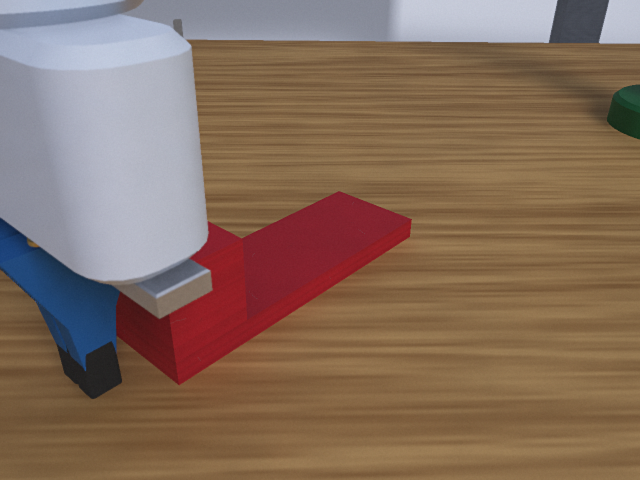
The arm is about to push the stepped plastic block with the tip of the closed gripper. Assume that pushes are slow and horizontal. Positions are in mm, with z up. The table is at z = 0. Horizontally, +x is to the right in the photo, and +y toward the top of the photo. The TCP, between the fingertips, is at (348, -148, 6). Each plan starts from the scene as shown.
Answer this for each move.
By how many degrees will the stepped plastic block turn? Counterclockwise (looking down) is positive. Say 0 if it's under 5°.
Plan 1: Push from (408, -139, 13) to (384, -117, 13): -12
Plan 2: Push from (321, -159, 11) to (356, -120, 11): 0
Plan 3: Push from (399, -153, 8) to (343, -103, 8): -43
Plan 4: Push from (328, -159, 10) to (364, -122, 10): 0
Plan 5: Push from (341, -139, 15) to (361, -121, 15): 0
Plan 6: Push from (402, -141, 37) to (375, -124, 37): -15
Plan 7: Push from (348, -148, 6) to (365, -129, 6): 0
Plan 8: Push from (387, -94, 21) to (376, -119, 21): 0
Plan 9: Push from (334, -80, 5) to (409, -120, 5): 37
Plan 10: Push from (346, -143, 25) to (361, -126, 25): 0
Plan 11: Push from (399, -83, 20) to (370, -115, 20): 0
